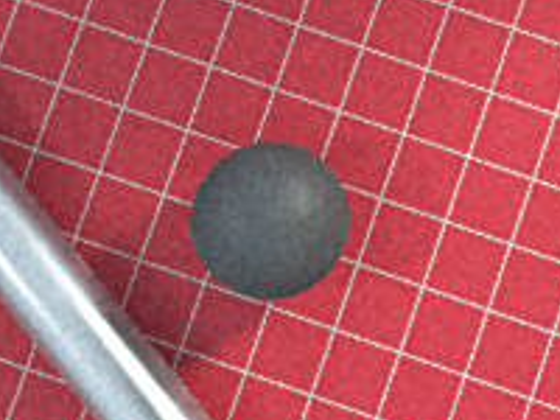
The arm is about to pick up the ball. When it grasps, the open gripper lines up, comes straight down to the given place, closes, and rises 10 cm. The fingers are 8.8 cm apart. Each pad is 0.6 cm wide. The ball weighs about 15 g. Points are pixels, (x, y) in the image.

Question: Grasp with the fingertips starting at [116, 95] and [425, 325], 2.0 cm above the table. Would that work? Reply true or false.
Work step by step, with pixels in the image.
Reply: Way in: clear.
The fingers overlap it by 1.7 cm from their tips.
Width at the pads: 3.5 cm
Once gripped, the pads press on it about 10° from head-on.
Weight: about 15 g
Center of mass: [271, 220], 0.2 cm horizontally from the middle of where it's gripped
The pads can hold that.
Answer: true
